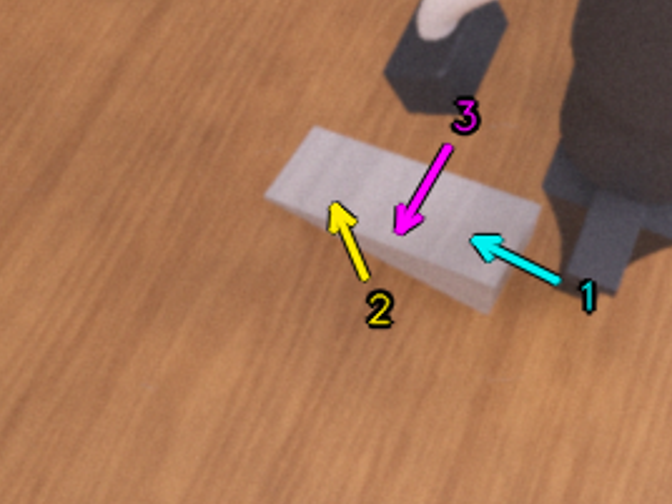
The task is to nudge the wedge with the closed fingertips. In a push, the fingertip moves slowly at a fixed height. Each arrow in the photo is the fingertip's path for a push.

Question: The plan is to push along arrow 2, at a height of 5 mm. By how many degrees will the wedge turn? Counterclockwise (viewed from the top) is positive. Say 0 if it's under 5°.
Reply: -19
